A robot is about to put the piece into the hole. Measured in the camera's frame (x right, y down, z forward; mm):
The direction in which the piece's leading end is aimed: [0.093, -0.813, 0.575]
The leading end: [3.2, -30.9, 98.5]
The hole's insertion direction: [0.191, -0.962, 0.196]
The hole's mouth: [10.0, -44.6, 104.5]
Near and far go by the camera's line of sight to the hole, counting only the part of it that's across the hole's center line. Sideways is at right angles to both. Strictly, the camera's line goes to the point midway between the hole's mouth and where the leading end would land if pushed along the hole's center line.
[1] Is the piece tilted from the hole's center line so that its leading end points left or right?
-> Left
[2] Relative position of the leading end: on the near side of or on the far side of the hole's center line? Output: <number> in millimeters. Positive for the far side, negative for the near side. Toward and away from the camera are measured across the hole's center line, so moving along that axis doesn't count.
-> -3
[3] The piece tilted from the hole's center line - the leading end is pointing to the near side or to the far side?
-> Far side
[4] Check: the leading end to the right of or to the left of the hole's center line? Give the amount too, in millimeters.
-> Left, 4 mm
